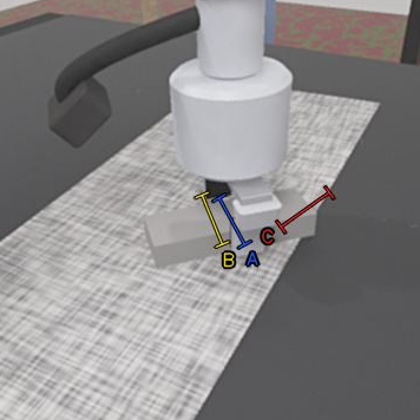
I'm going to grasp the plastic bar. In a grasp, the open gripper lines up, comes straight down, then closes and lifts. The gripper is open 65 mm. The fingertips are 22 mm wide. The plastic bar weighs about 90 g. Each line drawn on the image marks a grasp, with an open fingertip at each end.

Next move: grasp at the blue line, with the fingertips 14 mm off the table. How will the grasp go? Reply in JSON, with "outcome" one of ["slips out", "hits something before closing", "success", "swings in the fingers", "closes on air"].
{"outcome": "success"}
